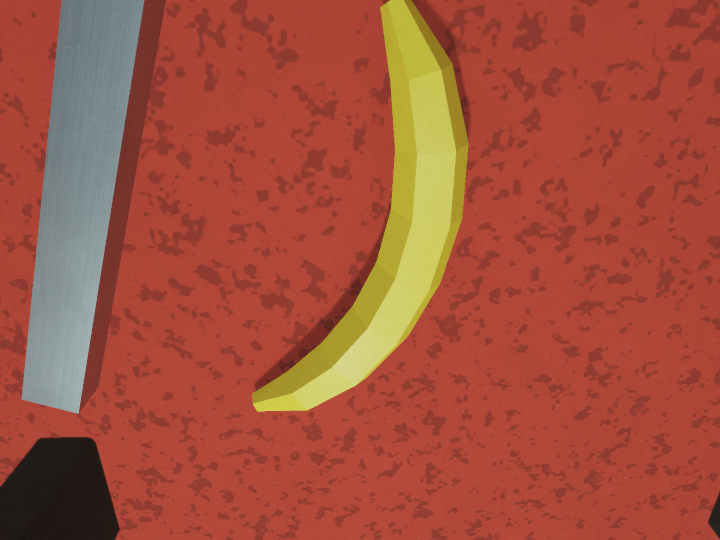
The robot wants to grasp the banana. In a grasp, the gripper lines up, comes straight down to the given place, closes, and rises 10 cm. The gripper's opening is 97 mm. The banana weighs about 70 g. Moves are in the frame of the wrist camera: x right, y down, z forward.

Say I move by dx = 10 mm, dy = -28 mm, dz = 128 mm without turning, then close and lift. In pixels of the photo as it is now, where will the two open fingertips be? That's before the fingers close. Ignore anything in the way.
(288, 284) and (522, 283)

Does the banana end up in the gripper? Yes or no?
Yes

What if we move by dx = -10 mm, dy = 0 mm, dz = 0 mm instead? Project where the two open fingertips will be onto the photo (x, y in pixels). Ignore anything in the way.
(43, 485) and (656, 478)

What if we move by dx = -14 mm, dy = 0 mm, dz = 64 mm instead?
(173, 388) and (512, 385)

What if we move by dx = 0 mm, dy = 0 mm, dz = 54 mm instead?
(211, 397) and (576, 394)
